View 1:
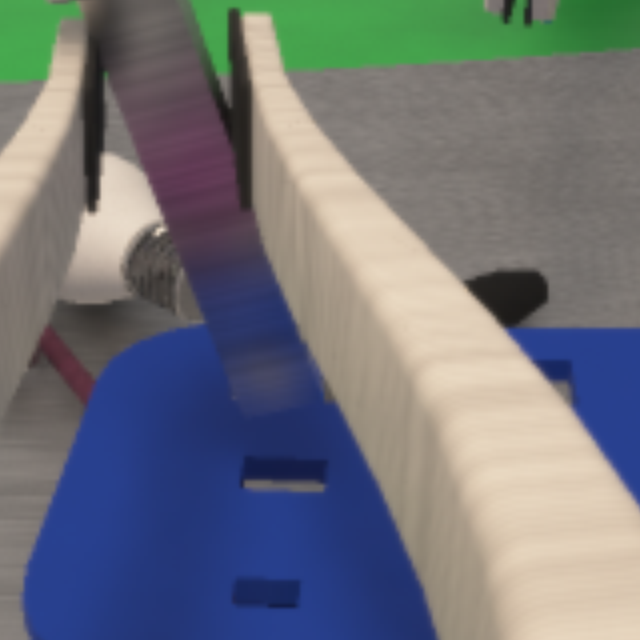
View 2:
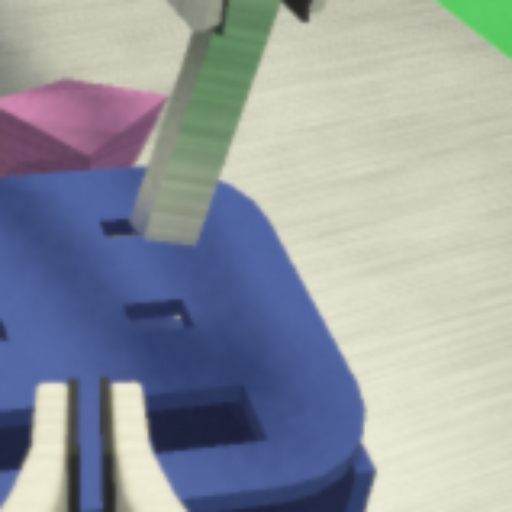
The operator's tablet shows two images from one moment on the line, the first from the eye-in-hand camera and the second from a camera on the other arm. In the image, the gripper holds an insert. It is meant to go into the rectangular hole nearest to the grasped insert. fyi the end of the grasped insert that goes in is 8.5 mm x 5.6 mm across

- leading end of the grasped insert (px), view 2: (162, 233)
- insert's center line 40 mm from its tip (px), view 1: (166, 84)
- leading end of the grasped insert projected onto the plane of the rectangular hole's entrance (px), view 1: (280, 490)
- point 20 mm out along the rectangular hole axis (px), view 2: (173, 208)
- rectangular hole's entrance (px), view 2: (158, 315)
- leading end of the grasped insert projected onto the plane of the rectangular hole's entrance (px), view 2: (152, 301)
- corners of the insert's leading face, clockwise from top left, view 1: (244, 383), (321, 366), (323, 401), (244, 418)
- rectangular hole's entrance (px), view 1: (283, 474)
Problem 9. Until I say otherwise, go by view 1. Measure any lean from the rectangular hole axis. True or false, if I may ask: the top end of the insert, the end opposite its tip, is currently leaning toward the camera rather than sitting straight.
True
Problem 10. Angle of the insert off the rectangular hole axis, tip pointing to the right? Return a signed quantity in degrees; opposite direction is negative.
16
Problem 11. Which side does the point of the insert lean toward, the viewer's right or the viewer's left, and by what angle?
The viewer's right, 16°
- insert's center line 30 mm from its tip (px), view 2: (228, 40)
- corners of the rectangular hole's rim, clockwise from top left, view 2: (122, 304), (182, 298), (194, 327), (133, 333)
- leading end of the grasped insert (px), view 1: (283, 392)
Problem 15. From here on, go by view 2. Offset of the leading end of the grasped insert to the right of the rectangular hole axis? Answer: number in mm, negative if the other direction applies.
-1.1
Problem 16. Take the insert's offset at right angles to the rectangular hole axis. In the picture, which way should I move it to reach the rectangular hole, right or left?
right
